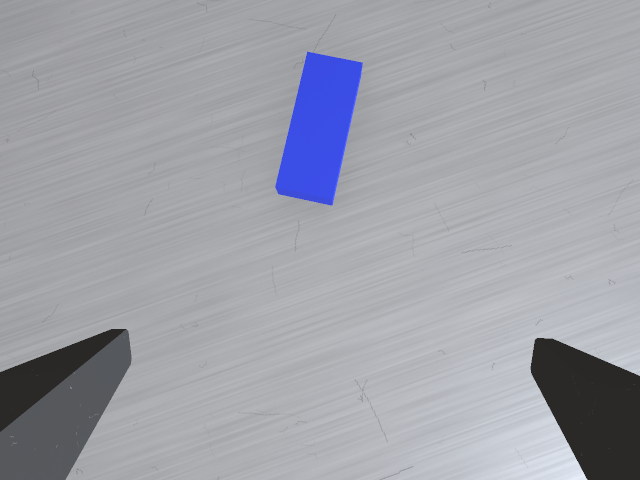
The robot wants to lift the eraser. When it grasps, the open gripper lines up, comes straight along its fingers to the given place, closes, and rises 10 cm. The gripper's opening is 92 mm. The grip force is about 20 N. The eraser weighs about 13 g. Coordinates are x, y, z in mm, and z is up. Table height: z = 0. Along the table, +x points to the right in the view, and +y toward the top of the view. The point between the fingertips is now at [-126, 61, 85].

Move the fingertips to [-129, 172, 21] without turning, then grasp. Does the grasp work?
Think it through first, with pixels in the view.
Open fingertips: [203, 41] and [441, 43]
Their height above the table: 21 mm
Way in: clear.
Between the pads: nothing. They close 8 mm short of it.
Answer: No.
